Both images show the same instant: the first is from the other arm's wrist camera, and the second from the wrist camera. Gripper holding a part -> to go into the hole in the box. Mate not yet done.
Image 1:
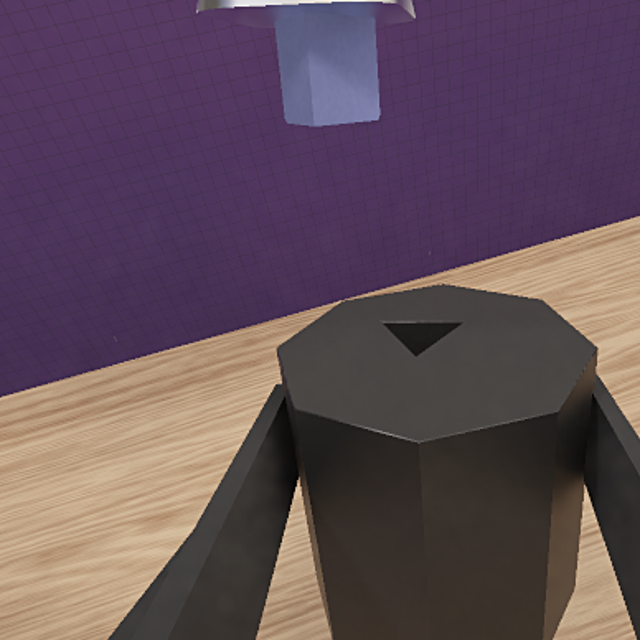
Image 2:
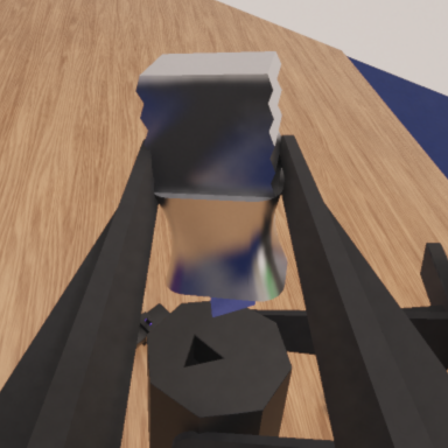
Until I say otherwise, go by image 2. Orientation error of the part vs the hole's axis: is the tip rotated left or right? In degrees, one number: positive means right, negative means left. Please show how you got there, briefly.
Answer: Tip at (229,302)
50 mm back along its center line: (214,113)
If it were straight, that would be at (247,115)
The difference has a component of 33.7 px left
At about 5.06 px/mm, that's 33.7 / 5.06 = 6.7 mm
Its tail end leans asin(6.7 / 50) = 8° that way, so its tip points right
So: 8
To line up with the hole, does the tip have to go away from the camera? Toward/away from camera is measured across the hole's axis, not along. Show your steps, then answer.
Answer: Image 2: tip at (229,302), hole at (201,352)
Image 1: tip at (326,123), hole at (420,332)
Let g be the gap along the axis, d the offset away from image 2's camera, and s the offset to the right in image 2
s ≈ 6.6 mm
In image 2 it looks 11.9 mm out along the axis: 0.64 g + 0.77 d - 0.03 s = 11.9
In image 1 it looks 23.6 mm out along the axis: 0.89 g + 0.02 d - 0.45 s = 23.6
Solving: g = 30.1 mm, d = -9.3 mm
So: Yes
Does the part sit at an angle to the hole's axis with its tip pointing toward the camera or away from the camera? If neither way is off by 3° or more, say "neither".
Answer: neither
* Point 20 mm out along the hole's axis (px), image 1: (413,191)
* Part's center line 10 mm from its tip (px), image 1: (318,21)
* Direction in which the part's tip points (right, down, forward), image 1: [0.04, 0.91, 0.41]
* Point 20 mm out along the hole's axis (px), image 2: (204,302)
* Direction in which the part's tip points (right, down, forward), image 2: [0.08, 0.88, 0.46]
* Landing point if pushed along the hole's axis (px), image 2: (222,382)
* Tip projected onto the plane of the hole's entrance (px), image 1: (353,359)
